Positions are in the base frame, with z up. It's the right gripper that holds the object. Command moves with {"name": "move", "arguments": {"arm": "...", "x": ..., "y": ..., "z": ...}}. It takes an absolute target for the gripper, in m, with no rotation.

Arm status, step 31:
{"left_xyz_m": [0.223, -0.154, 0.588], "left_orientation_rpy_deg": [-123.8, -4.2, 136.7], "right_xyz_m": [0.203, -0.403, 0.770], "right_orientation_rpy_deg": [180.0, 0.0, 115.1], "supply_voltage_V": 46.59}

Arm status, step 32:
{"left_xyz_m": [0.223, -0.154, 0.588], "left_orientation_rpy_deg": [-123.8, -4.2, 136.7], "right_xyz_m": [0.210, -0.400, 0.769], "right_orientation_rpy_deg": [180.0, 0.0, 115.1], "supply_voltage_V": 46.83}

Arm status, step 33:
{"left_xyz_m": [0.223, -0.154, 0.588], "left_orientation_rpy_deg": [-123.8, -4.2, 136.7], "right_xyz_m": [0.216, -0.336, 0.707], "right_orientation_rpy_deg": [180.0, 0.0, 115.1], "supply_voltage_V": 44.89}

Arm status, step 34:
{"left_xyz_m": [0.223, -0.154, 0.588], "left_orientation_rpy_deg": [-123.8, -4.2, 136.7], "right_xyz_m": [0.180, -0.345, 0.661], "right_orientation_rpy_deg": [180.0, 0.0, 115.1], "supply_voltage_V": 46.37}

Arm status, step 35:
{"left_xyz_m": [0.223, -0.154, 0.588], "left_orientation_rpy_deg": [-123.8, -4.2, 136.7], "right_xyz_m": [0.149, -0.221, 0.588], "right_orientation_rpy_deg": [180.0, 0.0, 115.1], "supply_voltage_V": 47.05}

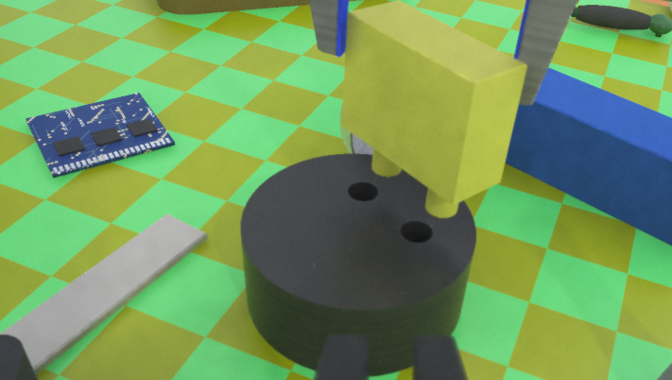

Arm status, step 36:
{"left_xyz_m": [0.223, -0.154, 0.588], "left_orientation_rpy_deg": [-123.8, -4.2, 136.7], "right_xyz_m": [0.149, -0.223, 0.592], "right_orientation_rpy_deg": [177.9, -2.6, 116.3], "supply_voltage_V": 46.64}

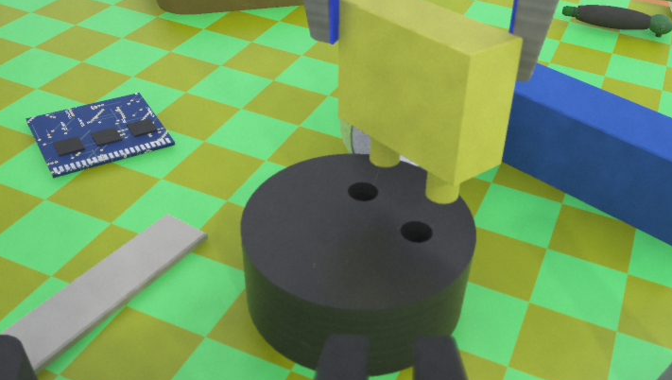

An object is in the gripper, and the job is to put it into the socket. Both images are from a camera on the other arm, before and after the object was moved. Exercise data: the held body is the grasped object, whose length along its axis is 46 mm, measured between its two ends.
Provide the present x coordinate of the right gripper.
0.149
